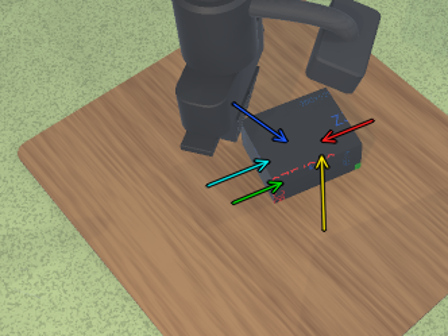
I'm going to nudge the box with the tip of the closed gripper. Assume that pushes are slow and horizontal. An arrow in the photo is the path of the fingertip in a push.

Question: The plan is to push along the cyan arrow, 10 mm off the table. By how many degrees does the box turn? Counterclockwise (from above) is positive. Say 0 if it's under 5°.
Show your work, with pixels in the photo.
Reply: The push goes from [207, 185] to [267, 161].
In the photo, it goes mostly right.
The center of mass is at [300, 144]. Projected to the push's height, it's at [300, 149].
The push's line passes through the center of mass.
Pushing right, through the center of mass, slides it with almost no turn.
Answer: 0
